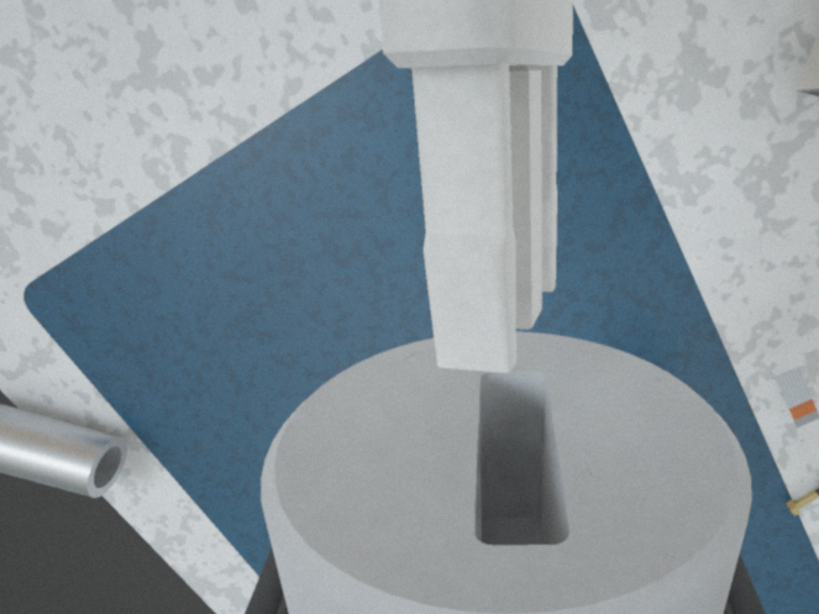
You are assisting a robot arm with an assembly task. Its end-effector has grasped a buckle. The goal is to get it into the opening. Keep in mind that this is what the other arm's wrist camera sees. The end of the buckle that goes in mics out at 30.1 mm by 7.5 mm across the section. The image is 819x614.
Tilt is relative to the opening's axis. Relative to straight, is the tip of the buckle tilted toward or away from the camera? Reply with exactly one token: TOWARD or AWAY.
TOWARD
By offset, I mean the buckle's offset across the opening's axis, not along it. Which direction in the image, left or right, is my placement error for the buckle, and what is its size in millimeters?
Left, 1 mm
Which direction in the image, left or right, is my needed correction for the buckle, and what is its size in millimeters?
Right, 1 mm
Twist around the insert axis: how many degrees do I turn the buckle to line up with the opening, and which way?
14.3°, counterclockwise
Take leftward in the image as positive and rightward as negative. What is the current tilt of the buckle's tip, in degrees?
-2.0°
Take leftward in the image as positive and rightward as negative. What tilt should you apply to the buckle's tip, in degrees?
2.0°
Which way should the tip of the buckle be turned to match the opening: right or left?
Left
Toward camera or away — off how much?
9 mm away from the camera.
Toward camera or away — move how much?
9 mm toward the camera.
